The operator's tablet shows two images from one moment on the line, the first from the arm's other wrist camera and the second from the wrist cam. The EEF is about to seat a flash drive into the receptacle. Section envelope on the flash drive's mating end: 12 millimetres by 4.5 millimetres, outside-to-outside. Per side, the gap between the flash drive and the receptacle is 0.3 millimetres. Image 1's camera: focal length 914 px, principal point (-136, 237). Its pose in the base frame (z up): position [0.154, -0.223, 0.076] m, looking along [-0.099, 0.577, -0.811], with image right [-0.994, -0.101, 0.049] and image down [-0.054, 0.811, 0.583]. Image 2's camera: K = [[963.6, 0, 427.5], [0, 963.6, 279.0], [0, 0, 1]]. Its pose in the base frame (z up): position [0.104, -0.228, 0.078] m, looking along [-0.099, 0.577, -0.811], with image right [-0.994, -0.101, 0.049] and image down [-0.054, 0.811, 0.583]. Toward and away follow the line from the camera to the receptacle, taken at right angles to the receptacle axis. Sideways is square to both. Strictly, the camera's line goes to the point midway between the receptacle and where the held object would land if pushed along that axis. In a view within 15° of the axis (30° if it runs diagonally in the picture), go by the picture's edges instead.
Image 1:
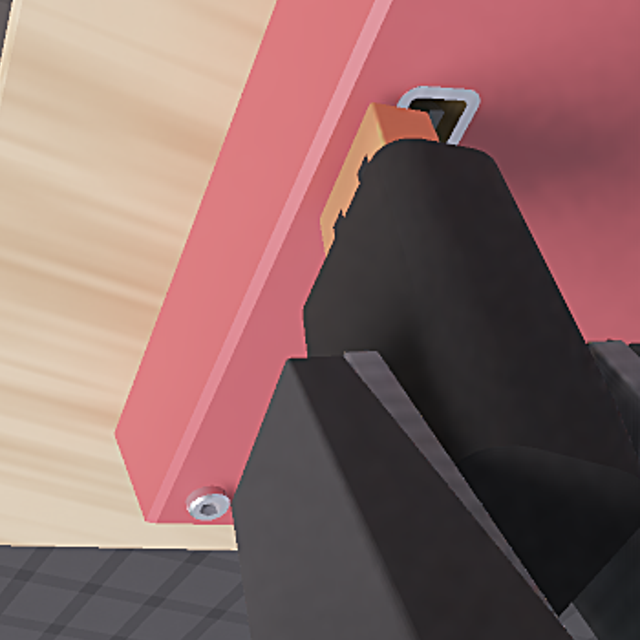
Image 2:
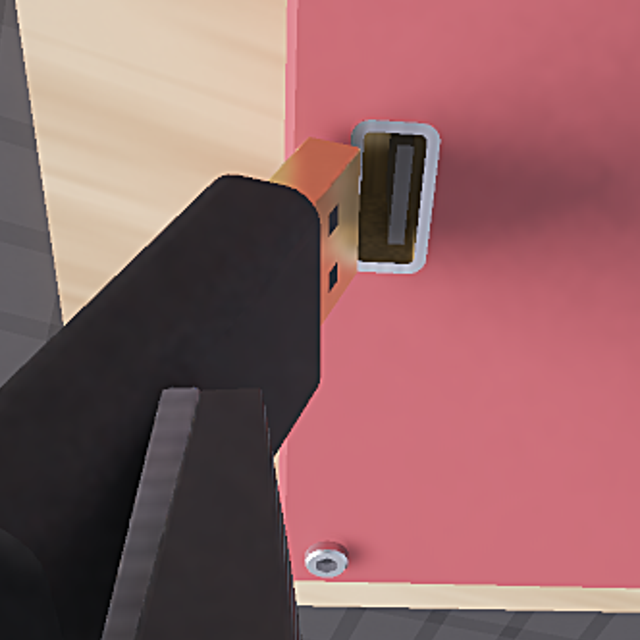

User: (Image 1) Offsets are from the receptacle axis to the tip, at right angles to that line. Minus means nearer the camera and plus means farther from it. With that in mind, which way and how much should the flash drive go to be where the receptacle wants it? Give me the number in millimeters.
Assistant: +4.0 mm
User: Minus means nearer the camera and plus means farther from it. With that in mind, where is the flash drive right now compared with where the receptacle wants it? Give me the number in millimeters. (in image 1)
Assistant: -4.0 mm
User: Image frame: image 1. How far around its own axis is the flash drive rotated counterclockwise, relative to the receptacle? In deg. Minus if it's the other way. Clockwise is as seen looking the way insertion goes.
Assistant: 2
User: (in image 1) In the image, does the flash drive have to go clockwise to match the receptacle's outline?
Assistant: Yes.
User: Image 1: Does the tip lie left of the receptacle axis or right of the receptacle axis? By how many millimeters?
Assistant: left, 2.4 mm
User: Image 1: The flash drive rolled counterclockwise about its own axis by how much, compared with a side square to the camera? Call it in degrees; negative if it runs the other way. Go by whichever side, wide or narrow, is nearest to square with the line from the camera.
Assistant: -32
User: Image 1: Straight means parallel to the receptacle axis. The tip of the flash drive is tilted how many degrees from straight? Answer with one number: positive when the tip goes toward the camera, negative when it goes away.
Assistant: -17°
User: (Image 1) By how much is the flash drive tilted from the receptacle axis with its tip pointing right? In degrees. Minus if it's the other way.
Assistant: 12
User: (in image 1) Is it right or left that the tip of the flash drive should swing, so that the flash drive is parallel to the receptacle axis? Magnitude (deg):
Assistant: left, 12 degrees
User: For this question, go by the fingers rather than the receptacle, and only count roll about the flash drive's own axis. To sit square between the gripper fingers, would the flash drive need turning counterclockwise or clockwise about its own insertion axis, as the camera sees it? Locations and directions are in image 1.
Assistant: Counterclockwise
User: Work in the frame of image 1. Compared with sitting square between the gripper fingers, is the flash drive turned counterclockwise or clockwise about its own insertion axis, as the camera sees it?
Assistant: Clockwise
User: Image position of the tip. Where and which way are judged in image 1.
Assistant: (370, 168)
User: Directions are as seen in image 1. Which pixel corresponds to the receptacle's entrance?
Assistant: (407, 163)
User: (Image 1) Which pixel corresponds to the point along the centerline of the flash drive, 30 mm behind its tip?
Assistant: (437, 411)
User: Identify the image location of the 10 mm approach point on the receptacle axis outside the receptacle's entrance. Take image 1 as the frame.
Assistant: (475, 228)
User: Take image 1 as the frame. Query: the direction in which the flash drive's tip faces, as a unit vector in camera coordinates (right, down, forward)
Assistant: [0.30, -0.54, 0.78]
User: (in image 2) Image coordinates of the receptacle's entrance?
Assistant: (390, 200)
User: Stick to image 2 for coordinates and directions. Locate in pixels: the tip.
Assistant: (334, 206)
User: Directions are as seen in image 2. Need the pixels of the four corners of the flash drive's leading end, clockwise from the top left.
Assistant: (307, 134), (361, 146), (358, 273), (308, 261)
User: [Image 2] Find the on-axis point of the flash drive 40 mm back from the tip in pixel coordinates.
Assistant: (21, 605)
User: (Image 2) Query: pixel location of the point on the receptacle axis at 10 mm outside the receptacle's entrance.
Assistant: (392, 269)
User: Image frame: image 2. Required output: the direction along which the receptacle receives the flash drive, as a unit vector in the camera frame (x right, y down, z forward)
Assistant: [-0.05, -0.58, 0.81]
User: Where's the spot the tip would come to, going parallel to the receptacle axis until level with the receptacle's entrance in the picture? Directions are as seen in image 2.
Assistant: (334, 194)
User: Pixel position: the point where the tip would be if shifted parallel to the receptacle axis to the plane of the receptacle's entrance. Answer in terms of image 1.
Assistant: (359, 157)
